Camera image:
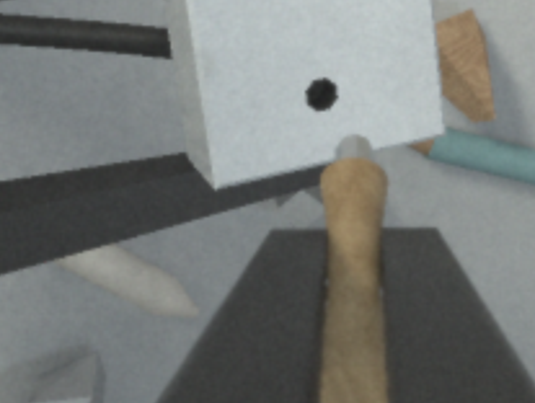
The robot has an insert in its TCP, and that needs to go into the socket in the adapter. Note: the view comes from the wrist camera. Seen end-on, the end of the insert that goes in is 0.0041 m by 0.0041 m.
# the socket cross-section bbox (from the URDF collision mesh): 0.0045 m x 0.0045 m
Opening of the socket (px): [321, 94]
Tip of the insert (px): [354, 145]
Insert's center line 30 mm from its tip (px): [354, 356]
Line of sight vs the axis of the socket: 23°
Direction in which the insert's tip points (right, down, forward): [-0.01, -0.63, 0.78]
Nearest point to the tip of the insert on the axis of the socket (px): [388, 139]
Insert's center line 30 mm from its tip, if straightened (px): [468, 228]
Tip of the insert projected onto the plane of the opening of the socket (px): [291, 100]
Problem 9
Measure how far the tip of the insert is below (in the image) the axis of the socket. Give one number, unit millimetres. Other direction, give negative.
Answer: 0
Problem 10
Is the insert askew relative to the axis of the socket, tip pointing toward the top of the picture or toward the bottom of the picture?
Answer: Up
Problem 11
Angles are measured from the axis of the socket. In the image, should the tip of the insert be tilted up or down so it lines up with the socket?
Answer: down
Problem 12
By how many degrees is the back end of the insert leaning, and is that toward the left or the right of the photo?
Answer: 19°, toward the left.
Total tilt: 33°
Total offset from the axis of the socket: 4 mm
